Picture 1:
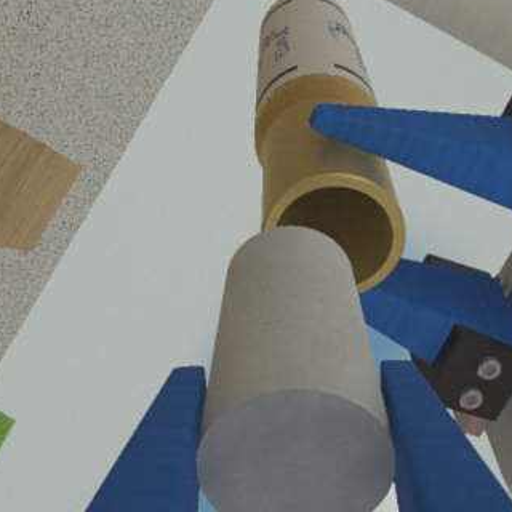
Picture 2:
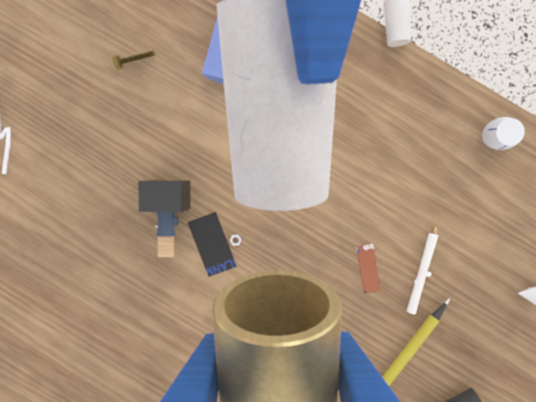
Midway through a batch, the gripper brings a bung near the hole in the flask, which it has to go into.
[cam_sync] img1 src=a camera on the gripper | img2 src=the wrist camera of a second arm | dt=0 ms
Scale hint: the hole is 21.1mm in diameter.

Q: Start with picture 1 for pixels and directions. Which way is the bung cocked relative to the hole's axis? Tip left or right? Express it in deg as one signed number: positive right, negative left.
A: 0
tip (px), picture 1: (289, 281)
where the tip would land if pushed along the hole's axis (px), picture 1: (287, 216)
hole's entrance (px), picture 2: (276, 301)
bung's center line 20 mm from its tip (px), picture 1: (292, 371)
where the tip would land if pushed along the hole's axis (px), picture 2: (282, 277)
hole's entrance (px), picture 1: (333, 239)
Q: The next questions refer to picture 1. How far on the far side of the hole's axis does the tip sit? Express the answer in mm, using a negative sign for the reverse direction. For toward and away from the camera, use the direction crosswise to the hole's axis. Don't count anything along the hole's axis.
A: -5.4
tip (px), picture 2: (281, 193)
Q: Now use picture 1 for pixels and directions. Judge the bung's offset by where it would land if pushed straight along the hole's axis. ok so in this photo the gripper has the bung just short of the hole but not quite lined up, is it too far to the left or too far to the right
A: too far to the left
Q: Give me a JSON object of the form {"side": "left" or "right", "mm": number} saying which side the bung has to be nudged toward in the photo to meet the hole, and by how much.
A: {"side": "right", "mm": 7.7}
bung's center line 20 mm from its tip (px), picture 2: (280, 93)
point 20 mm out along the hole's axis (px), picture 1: (343, 308)
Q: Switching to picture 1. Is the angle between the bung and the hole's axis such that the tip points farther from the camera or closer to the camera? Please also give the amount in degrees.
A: 0 degrees
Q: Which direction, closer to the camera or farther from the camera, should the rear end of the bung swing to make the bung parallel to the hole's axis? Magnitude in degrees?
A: 0 degrees
